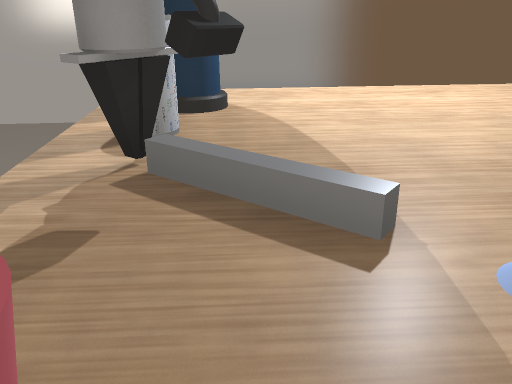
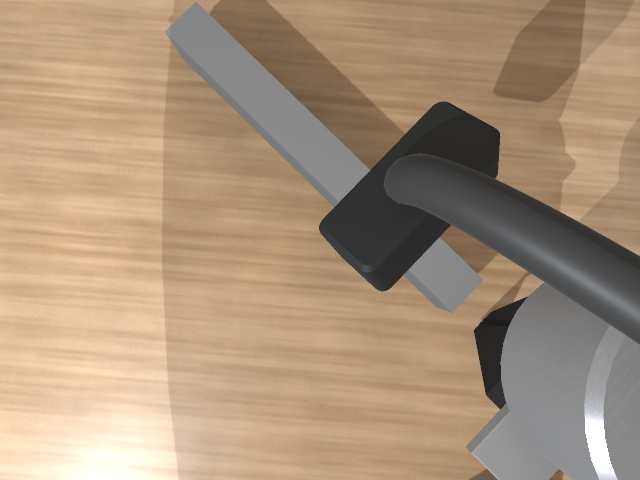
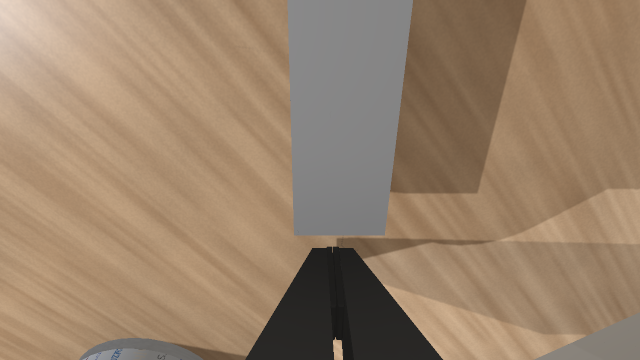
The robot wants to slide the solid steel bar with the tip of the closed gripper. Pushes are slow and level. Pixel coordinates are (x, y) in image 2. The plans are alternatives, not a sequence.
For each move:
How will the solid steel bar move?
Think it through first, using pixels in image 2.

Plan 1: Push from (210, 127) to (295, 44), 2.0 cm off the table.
Center of mass: (320, 160)
Looking along the push, its line passes 5.3 cm left of the center of mass.
Pushing on the left turns it clockwise.
Answer: It slides, and turns clockwise by about 30° (seen from above).

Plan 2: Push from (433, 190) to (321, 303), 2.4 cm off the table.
Center of mass: (320, 160)
Looking along the push, its line passes 5.3 cm left of the center of mass.
Pushing on the left turns it clockwise.
Answer: It slides, and turns clockwise by about 35° (seen from above).
